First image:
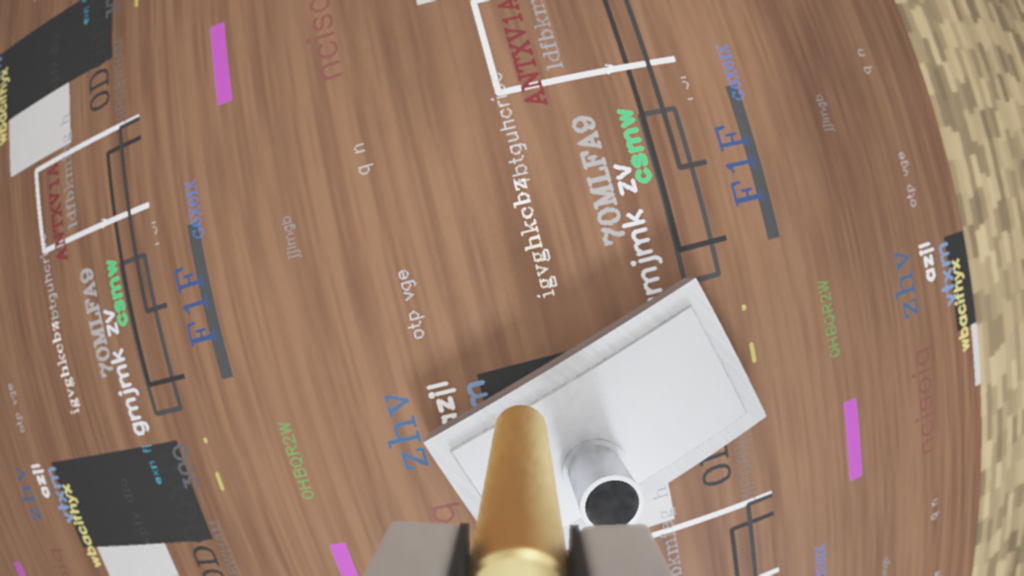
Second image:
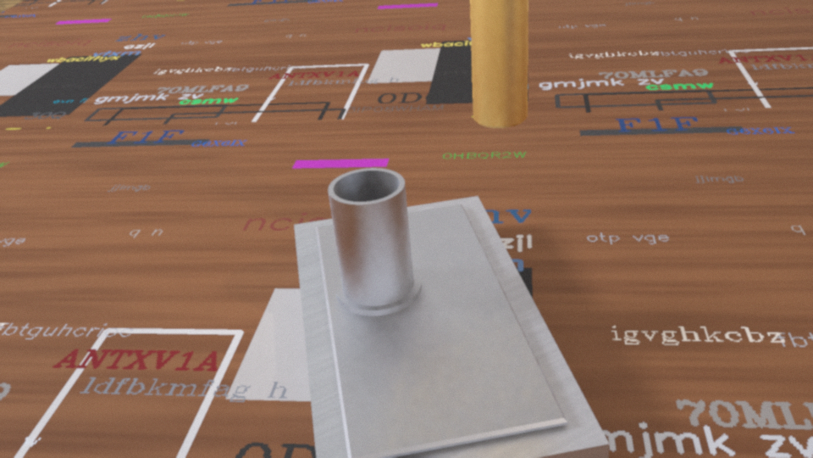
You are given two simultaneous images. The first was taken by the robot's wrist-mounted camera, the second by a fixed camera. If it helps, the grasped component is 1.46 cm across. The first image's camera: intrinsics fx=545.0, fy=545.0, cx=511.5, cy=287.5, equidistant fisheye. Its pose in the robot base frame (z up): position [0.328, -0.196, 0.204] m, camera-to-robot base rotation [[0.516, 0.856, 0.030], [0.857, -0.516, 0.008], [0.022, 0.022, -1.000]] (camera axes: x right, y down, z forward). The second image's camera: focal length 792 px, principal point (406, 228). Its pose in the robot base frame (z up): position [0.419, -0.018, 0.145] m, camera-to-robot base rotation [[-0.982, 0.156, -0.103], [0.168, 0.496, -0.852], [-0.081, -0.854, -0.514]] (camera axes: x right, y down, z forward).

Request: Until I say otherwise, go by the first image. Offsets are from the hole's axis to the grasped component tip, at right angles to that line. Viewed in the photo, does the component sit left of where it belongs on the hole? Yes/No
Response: Yes
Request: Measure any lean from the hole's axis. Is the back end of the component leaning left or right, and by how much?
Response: Left, 2.2°
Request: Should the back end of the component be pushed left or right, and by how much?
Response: Right, 2.2°
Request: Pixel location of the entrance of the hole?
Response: (612, 505)
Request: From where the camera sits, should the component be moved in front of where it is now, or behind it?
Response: behind
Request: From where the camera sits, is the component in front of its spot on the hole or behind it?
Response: in front
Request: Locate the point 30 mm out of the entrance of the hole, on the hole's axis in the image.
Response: (634, 550)
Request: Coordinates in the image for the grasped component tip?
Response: (520, 429)
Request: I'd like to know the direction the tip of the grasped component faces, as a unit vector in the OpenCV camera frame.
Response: [0.02, -0.02, 1.00]
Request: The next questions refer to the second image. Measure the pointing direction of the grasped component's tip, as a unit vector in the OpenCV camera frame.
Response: [0.07, 0.87, 0.48]
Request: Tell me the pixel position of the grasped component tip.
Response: (500, 119)
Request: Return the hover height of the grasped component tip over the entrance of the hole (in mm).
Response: 8.7
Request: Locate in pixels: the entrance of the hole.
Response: (366, 185)
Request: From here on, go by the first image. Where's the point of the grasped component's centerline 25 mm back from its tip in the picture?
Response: (520, 458)
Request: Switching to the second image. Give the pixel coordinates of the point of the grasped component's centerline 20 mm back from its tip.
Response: (499, 46)
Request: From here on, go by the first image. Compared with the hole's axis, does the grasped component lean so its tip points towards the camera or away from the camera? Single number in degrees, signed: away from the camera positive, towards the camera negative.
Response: 0.8
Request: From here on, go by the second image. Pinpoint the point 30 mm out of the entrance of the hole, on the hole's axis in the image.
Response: (353, 76)
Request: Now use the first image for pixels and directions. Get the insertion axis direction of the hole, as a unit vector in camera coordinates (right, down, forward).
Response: [-0.02, -0.02, 1.00]
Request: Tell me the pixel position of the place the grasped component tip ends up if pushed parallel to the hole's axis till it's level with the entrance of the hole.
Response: (519, 421)
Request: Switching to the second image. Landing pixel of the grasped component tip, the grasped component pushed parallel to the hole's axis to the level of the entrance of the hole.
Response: (500, 148)
